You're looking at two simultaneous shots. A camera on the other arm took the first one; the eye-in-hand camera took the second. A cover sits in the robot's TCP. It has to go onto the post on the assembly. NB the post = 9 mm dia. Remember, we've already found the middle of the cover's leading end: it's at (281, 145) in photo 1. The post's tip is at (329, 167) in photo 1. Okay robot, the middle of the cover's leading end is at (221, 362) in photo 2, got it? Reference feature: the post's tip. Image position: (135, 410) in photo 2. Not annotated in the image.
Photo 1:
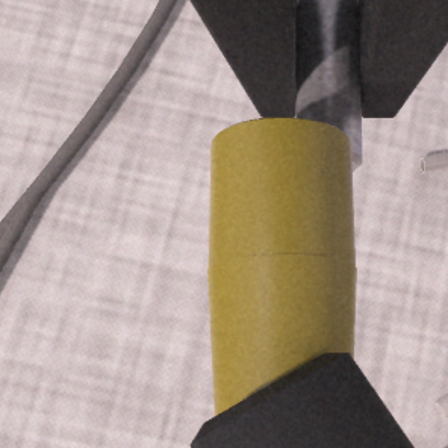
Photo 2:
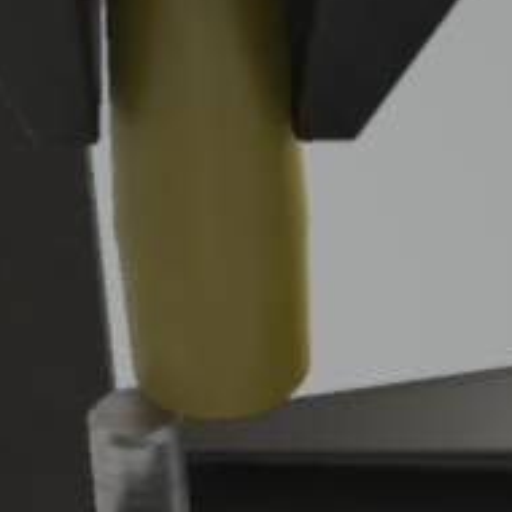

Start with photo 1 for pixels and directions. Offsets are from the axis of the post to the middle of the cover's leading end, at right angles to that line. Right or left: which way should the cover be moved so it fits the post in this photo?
right
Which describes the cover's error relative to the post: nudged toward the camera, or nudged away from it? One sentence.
It's nudged toward the camera.
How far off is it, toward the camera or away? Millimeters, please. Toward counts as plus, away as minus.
+8 mm
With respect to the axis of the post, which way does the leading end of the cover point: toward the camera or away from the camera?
toward
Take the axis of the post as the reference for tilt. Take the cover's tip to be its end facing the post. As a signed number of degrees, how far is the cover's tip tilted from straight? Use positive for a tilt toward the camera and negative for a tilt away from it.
+2°
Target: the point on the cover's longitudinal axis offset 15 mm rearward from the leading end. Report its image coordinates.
(282, 264)
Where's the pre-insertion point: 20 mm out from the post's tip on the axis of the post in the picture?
(331, 315)
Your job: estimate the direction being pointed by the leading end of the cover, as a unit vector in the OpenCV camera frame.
[-0.02, -0.96, 0.28]
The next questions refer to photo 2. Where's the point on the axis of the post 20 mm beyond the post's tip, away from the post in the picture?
(122, 225)
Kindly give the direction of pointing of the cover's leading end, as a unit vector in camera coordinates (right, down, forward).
[0.09, 0.81, 0.59]
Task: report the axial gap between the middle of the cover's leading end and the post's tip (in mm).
1 mm
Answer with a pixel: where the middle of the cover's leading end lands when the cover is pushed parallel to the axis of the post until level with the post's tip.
(221, 367)
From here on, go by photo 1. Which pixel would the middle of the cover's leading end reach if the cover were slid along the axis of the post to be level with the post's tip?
(281, 141)
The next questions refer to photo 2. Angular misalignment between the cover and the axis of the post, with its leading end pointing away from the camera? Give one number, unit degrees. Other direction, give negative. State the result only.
1
